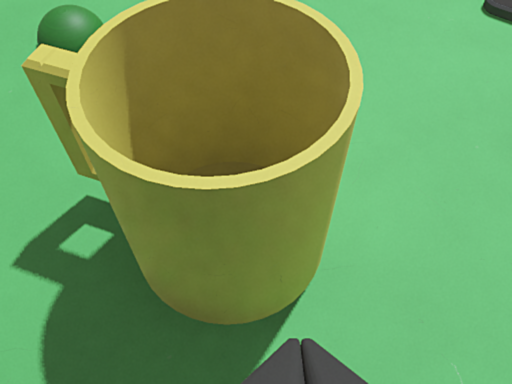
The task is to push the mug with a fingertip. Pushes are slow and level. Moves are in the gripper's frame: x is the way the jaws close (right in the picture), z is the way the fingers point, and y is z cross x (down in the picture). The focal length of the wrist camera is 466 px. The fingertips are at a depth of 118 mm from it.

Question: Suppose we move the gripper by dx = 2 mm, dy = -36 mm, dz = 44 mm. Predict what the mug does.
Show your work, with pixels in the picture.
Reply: The push goes from [299, 355] to [300, 175].
In the picture, it goes mostly up.
The center of mass is at [211, 177]. Projected to the push's height, it's at [206, 135].
The push's line passes right of the center of mass.
Pushing up, right of the center of mass, turns it counterclockwise.
Answer: It slides, and turns counterclockwise by about 15° (seen from above).

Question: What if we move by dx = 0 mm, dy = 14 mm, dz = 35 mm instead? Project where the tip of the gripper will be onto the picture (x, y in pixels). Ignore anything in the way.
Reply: [290, 329]

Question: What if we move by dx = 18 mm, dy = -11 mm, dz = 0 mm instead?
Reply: [373, 319]
